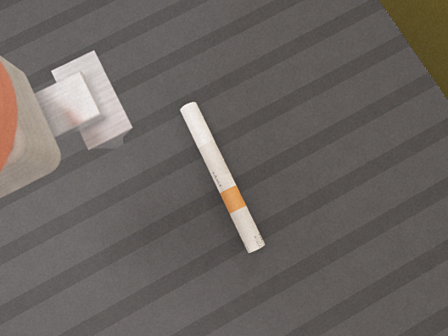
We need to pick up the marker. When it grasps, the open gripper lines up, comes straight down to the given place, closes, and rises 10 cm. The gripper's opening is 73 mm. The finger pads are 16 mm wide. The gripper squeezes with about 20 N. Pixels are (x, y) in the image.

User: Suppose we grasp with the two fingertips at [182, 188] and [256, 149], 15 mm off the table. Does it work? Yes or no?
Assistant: No
